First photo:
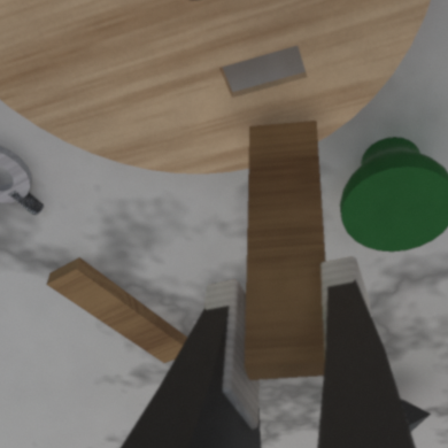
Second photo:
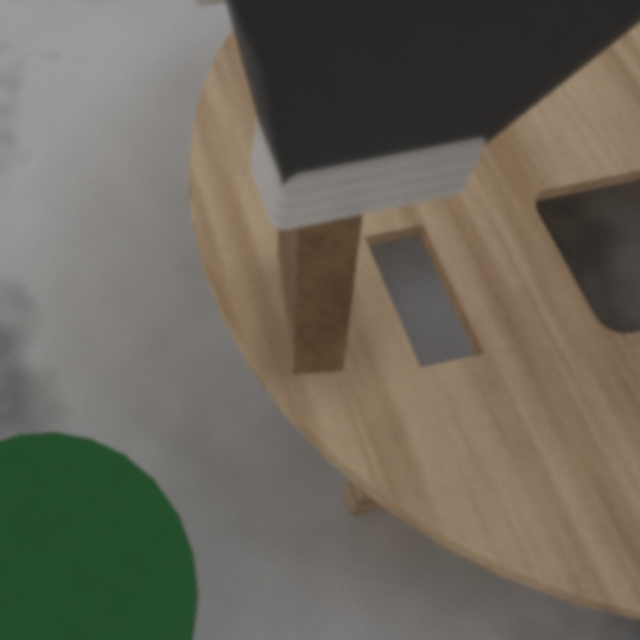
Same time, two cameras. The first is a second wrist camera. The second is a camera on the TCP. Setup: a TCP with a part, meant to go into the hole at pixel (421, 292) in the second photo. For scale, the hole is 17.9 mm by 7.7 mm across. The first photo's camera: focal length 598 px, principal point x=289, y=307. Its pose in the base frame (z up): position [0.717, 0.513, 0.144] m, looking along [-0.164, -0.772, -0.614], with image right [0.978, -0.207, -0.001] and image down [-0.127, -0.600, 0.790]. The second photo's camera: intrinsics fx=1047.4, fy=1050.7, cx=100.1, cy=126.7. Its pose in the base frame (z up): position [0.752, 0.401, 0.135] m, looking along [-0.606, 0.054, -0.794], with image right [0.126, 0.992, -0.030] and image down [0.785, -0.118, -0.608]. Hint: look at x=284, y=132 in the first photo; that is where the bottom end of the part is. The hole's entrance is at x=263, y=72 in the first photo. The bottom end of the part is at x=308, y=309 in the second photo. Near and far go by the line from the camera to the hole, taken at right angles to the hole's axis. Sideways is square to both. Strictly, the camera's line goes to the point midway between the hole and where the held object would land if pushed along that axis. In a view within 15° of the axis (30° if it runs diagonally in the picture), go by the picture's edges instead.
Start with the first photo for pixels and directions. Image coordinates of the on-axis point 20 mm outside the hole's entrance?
x=260, y=127
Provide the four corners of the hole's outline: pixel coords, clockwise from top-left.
x=219, y=67, x=297, y=45, x=307, y=77, x=232, y=97
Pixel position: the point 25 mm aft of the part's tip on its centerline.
x=286, y=213
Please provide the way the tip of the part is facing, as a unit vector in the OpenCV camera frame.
[-0.02, -0.85, 0.53]
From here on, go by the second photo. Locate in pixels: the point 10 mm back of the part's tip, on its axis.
x=311, y=267
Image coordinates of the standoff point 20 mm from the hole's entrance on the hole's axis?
x=462, y=200
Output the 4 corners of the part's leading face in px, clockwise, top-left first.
x=277, y=252, x=323, y=248, x=343, y=371, x=293, y=374
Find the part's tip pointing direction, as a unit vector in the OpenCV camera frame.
[0.13, 0.59, 0.79]
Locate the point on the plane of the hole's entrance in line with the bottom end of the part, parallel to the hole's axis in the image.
x=306, y=319
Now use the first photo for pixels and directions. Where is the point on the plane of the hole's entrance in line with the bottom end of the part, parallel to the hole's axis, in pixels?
x=284, y=126
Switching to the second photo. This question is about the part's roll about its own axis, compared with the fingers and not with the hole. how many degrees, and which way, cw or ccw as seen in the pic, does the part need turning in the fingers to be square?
11° ccw
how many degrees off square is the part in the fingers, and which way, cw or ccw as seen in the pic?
11° cw
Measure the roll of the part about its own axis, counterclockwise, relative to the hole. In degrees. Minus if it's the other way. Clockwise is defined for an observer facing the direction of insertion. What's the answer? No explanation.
-11
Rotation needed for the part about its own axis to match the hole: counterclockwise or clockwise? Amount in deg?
11° counterclockwise
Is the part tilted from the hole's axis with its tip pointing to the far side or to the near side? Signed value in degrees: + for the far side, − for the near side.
3
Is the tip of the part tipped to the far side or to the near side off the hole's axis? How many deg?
3° to the far side
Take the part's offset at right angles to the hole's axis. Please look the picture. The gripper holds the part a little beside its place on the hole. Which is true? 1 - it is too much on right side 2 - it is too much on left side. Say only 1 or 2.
2
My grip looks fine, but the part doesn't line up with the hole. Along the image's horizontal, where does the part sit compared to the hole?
To the left of it.
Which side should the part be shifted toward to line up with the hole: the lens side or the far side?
the far side
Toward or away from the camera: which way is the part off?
Toward the camera
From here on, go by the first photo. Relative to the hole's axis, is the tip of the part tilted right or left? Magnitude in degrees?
1° left
